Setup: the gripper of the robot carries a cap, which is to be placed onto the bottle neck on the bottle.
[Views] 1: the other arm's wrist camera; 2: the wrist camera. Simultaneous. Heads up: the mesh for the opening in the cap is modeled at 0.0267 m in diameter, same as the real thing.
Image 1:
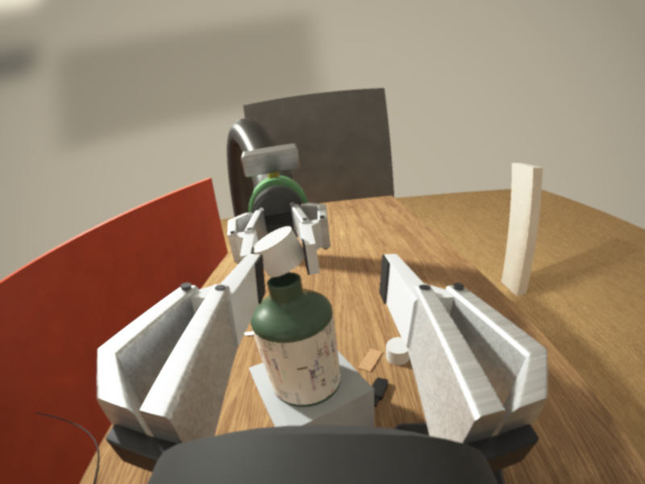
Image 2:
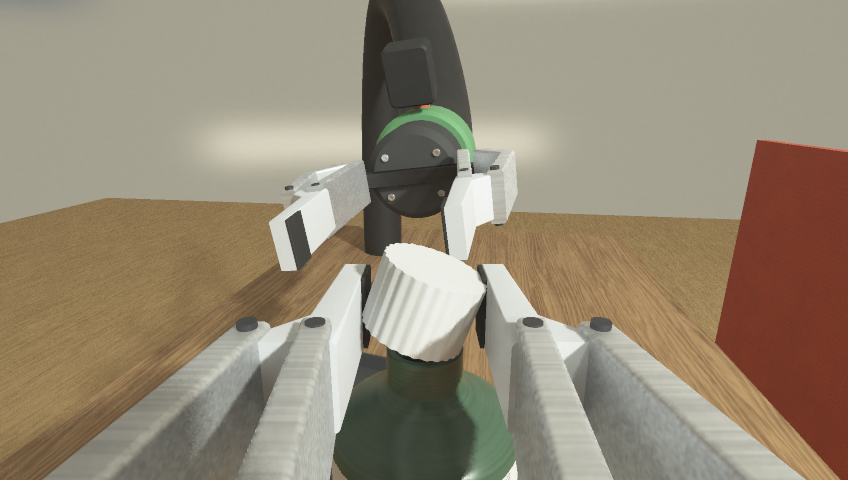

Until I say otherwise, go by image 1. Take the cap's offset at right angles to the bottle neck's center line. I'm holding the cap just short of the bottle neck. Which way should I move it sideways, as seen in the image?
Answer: Left.

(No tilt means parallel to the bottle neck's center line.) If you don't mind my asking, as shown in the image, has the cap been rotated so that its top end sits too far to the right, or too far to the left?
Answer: Its top end sits 20° too far to the left.

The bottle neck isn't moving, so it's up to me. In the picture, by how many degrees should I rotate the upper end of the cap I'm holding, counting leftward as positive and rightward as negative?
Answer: -20°

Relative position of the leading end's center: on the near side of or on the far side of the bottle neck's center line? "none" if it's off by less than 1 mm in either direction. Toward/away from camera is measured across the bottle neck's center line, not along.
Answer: Far side

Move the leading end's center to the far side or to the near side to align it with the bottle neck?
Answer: Near side

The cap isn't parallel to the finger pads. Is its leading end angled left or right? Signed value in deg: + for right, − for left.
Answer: 20
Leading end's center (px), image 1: [286, 263]
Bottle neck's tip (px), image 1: [283, 279]
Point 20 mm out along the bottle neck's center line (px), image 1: [278, 254]
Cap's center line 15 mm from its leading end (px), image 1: [276, 246]
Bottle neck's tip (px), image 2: [424, 345]
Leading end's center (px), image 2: [412, 329]
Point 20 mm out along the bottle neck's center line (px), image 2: [424, 289]
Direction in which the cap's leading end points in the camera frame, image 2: [-0.34, 0.90, 0.28]
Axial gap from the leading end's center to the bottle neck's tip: 9.5 mm
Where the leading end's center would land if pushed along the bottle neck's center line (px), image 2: [412, 356]
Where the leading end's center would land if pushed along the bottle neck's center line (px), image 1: [288, 274]
